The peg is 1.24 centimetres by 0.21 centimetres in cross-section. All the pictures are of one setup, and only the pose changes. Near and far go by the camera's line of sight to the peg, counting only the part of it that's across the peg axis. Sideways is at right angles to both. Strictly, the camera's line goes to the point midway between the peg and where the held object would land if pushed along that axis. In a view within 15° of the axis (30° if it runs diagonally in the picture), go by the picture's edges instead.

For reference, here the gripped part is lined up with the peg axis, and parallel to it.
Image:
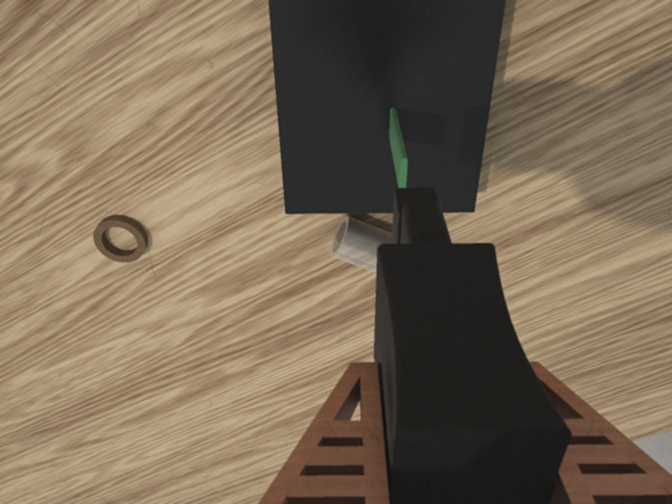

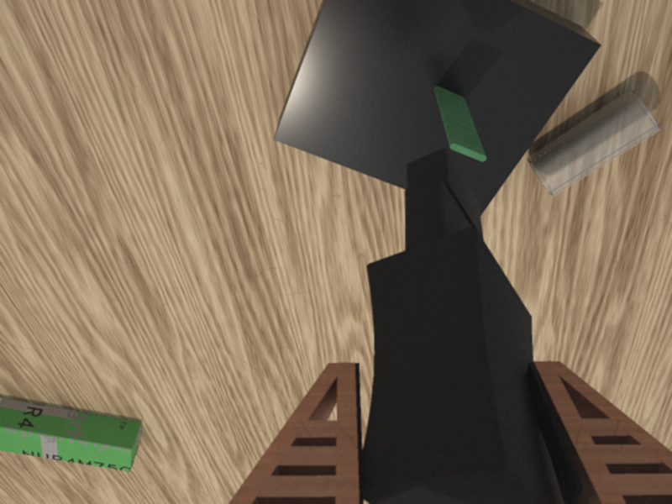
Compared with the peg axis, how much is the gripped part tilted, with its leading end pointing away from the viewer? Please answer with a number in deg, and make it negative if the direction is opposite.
-7.3

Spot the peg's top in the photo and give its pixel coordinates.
[468, 152]

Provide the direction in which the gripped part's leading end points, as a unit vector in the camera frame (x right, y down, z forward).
[0.07, -0.74, 0.67]

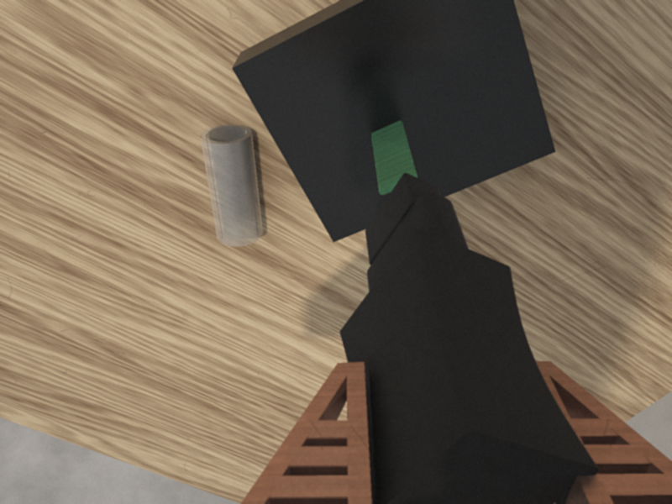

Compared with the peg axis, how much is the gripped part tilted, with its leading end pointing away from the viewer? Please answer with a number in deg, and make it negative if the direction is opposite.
-4.6

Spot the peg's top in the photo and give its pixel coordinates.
[398, 185]

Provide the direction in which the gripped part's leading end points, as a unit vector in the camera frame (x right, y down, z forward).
[-0.04, -0.62, 0.78]
